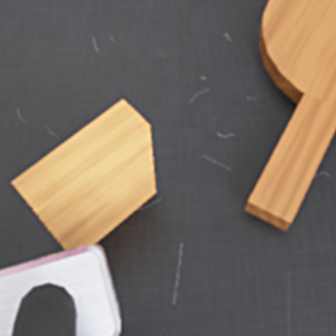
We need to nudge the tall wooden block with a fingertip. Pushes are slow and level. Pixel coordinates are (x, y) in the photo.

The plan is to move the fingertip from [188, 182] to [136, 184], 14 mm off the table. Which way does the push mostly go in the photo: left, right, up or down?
left

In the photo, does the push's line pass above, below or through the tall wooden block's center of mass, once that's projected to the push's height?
Above it

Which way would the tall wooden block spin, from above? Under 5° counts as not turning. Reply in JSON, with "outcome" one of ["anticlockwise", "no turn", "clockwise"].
{"outcome": "anticlockwise"}
